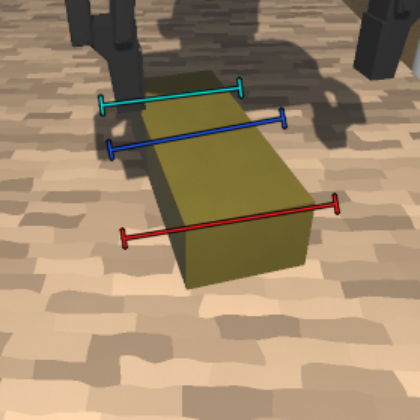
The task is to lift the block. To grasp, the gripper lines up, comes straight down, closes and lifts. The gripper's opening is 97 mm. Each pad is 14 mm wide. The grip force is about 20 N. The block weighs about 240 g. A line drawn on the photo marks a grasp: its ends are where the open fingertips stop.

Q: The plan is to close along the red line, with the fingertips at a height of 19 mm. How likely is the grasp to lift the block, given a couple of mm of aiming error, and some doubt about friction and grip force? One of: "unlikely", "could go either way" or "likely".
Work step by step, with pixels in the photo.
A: Open fingertips: (123, 238) and (335, 203)
Way in: clear.
The fingers overlap it by 17 mm from their tips.
Width at the pads: 54 mm
Once gripped, the pads press on it head-on.
Weight: about 240 g
Center of mass: (201, 156), 51 mm horizontally from the middle of where it's gripped
The pads can hold that.
Answer: likely
